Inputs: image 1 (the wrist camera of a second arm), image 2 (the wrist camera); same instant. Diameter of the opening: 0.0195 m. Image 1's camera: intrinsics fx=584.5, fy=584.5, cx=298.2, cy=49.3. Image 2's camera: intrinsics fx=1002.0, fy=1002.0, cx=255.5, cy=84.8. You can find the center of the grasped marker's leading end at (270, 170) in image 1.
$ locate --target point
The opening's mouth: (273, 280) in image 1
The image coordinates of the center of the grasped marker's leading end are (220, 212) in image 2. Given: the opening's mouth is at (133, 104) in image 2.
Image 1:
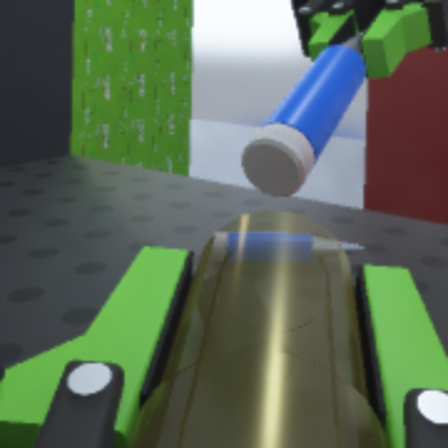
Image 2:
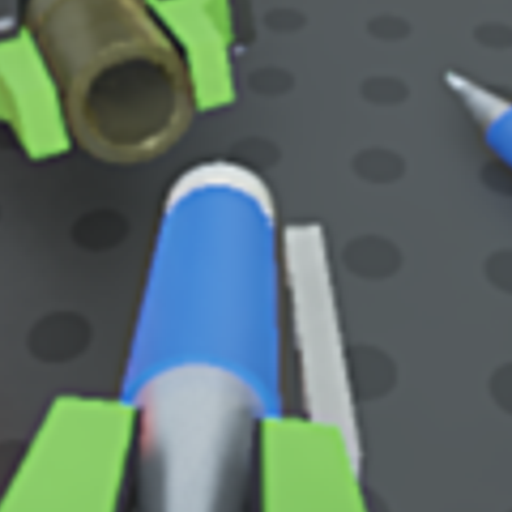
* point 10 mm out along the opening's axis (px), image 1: (276, 248)
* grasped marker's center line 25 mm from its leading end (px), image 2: (213, 277)
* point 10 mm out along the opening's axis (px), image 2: (145, 124)
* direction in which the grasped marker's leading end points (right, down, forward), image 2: [0.00, -0.25, 0.97]
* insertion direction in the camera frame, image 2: [-0.35, -0.38, 0.86]
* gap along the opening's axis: 46.0 mm
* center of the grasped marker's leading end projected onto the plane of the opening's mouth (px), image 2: (148, 103)
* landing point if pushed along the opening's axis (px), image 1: (255, 281)

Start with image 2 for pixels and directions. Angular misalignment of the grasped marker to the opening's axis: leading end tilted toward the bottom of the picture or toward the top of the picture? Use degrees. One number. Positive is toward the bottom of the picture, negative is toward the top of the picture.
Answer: +10

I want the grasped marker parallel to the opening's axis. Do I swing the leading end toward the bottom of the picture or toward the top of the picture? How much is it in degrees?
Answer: 10 deg up
